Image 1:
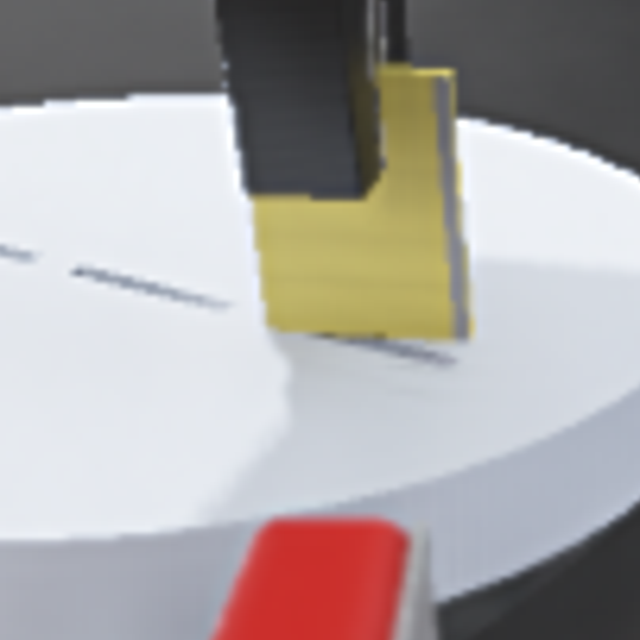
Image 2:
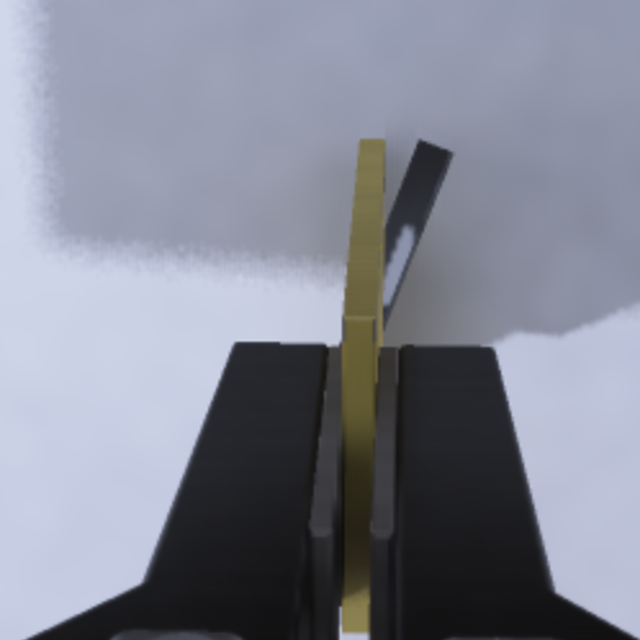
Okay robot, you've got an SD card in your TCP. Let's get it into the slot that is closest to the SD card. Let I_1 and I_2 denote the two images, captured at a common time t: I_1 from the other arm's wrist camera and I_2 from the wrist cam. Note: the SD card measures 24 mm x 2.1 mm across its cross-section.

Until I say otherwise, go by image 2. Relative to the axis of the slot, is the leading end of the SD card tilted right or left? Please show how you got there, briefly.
Leading end at x=371, y=273
30 mm back along its center line: x=359, y=467
If it were straight, that would be at x=307, y=453
The difference has a component of 53.6 px right
At about 15.2 px/mm, that's 53.6 / 15.2 = 3.5 mm
Its back end leans asin(3.5 / 30) = 7° that way, so its leading end points left
=> Left
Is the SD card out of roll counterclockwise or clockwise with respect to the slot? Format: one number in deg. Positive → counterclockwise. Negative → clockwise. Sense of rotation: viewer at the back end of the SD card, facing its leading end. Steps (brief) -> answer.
Across its leading end, its midline runs from x=358, y=272 to x=383, y=273
Matched to the slot, that would run from x=359, y=269 to x=383, y=277
So it's rolled about 19° counterclockwise
=> 19
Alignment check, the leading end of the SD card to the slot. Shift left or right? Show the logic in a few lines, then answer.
Leading end at x=371, y=273, slot at x=385, y=276
Gap along the axis ≈ 0.6 mm
Pushed straight in, it lands at x=372, y=270
Its miss has a component of 14.5 px left
Scale that way ≈ 11.91 px/mm
Offset = 14.5 / 11.91 = 1.2 mm
=> Right
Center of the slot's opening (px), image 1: x=362, y=341
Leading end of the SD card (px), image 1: x=369, y=333
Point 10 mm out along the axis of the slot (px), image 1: x=359, y=257
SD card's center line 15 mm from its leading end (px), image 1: x=356, y=212
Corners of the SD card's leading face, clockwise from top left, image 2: x=359, y=138, x=385, y=138, x=382, y=399, x=358, y=398
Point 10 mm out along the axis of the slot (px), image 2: x=368, y=327
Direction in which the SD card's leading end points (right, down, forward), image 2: [0.02, -0.39, 0.92]
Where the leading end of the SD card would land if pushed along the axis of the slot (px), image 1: x=369, y=337
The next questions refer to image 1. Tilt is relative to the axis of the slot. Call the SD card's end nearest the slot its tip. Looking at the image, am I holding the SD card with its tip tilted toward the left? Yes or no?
No
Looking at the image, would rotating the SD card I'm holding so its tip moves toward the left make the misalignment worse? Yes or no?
No
